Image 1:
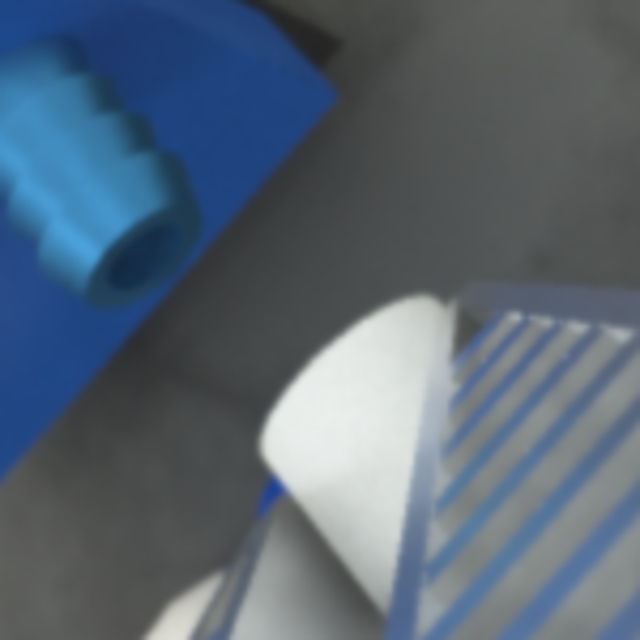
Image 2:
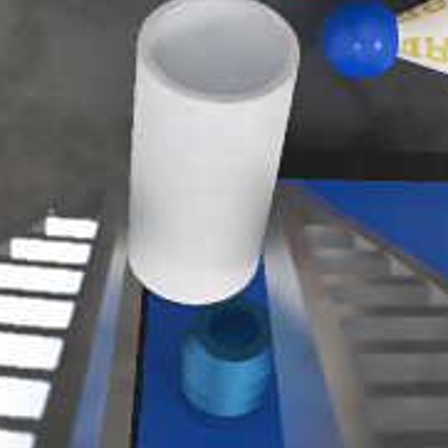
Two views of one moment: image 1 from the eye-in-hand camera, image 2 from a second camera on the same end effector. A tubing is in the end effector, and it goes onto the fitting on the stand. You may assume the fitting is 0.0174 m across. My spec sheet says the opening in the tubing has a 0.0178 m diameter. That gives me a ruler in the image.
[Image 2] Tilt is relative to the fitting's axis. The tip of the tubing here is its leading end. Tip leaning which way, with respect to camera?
Toward the camera.
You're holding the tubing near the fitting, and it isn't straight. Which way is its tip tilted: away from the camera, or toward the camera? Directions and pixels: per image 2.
toward
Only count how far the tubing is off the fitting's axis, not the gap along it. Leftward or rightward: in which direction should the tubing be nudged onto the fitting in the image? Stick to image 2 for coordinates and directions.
Rightward
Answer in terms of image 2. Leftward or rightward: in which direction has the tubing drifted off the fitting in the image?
Leftward
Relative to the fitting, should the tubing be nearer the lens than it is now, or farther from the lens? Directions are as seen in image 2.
Farther
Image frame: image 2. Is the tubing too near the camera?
Yes
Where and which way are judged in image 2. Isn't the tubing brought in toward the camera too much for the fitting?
Yes
